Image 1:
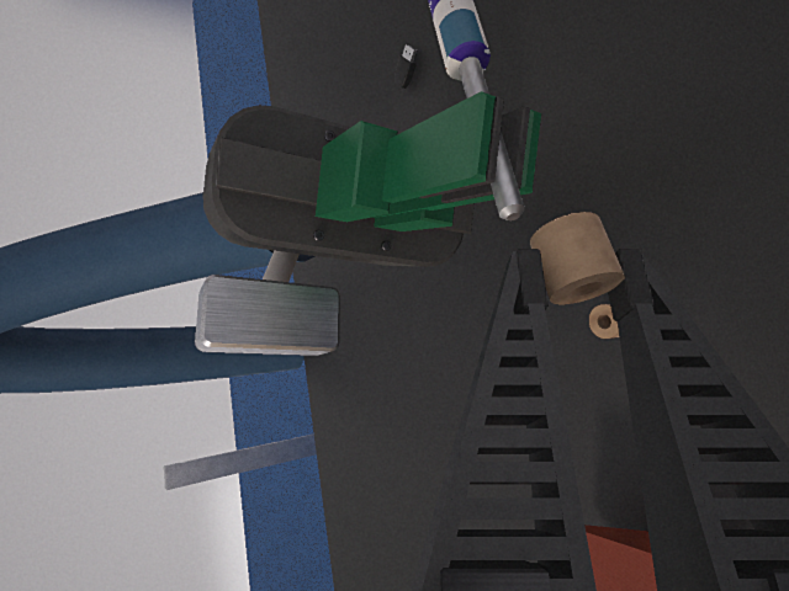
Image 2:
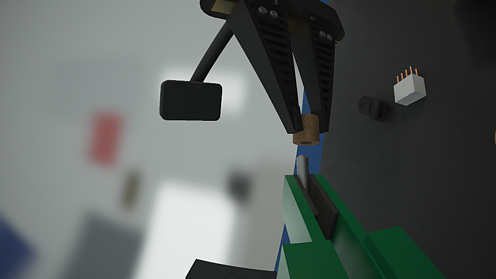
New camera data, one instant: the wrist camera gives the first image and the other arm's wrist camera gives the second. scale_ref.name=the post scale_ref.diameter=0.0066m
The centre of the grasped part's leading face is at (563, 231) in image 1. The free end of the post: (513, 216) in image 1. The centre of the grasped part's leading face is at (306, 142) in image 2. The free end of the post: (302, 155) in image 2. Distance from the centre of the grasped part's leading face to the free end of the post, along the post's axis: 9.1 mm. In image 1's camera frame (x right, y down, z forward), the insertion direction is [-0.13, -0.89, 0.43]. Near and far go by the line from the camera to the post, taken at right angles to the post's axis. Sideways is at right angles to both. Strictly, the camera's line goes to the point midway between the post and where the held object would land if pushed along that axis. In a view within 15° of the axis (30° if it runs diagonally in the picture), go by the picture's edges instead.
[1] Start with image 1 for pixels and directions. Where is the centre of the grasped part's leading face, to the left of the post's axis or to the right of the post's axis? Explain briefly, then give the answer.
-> Leading end at (563, 231), post at (513, 216)
Gap along the axis ≈ 9.1 mm
Pushed straight on, it lands at (553, 200)
Its miss has a component of 43.0 px to the right
Scale that way ≈ 4.18 px/mm
Offset = 43.0 / 4.18 = 10.3 mm
=> Right
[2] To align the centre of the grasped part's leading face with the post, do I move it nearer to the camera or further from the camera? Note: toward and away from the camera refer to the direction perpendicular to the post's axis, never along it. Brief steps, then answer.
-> Image 1: leading end at (563, 231), post at (513, 216)
Image 2: leading end at (306, 142), post at (302, 155)
Let g be the gap along the axis, d the offset away from image 1's camera, and s the offset to the right in image 1
s ≈ 10.3 mm
In image 1 it looks 7.0 mm out along the axis: 0.85 g + 0.52 d - 0.03 s = 7.0
In image 2 it looks 2.9 mm across the axis (right is positive): 0.93 d + 0.37 s = 2.9
Solving: g = 9.2 mm, d = -1.0 mm
=> Further
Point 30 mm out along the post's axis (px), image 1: (544, 324)
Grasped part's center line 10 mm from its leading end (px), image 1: (578, 268)
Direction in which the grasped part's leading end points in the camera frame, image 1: [-0.19, -0.90, 0.39]
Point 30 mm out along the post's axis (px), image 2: (298, 104)
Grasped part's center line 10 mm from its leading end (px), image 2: (305, 126)
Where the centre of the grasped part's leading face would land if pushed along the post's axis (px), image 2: (307, 157)
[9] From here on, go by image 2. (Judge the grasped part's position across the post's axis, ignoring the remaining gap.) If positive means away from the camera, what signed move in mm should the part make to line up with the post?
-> -9.9 mm
